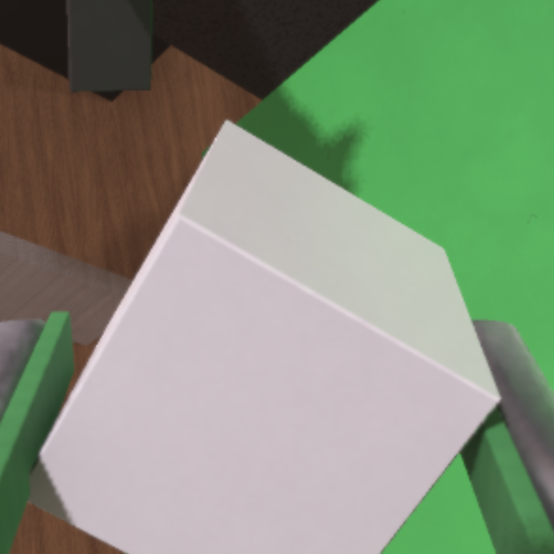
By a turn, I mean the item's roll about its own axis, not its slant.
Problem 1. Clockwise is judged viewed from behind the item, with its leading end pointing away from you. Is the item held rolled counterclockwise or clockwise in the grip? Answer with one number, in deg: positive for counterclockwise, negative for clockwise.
-30

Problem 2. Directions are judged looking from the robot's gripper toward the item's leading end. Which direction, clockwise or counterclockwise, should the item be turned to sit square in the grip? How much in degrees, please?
counterclockwise, 30°

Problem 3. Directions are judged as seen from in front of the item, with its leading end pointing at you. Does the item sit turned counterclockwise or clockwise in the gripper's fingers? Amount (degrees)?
counterclockwise, 30°

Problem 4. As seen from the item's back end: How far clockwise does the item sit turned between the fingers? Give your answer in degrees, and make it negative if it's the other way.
30
